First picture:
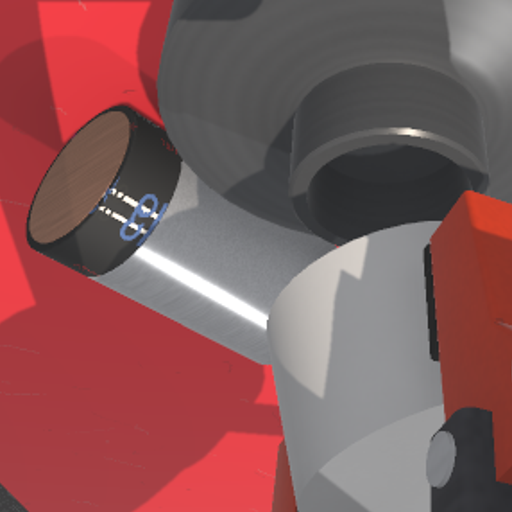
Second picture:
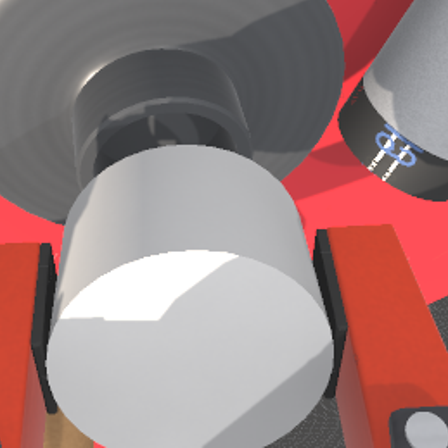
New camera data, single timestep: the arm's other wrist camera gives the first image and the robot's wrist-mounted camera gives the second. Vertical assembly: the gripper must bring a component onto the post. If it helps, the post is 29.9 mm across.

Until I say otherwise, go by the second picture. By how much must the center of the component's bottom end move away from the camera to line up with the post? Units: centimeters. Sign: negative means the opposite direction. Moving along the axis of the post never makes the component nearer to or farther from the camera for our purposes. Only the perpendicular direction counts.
0.10
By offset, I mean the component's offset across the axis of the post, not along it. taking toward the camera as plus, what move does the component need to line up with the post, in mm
-1.0 mm
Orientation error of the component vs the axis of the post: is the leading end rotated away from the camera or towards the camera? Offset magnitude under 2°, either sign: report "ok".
Away
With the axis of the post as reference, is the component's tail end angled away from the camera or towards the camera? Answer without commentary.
Towards
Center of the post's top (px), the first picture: (390, 198)
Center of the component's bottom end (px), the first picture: (398, 303)
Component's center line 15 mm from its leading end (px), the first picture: (429, 406)
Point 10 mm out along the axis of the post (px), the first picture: (391, 256)
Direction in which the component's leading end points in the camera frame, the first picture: [-0.27, -0.69, 0.67]
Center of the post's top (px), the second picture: (166, 168)
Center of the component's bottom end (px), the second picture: (183, 245)
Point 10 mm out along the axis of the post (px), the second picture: (175, 213)
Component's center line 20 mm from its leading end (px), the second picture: (189, 345)
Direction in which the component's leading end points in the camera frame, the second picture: [-0.04, -0.42, 0.91]
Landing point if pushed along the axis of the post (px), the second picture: (166, 163)
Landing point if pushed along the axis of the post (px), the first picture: (395, 200)
